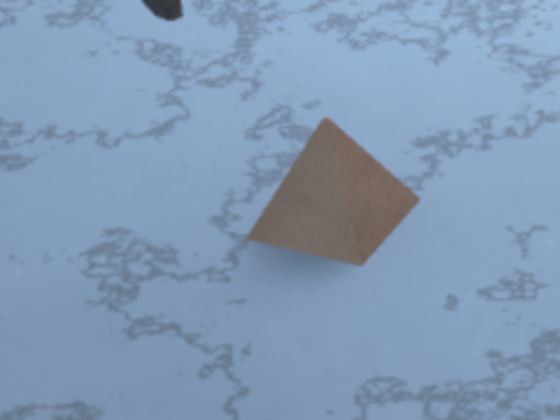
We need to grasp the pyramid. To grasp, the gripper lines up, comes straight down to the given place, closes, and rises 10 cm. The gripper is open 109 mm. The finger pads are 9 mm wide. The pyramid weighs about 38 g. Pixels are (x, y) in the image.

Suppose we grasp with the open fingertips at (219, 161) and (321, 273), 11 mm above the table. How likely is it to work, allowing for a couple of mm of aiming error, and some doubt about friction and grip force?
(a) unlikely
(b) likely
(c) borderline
a
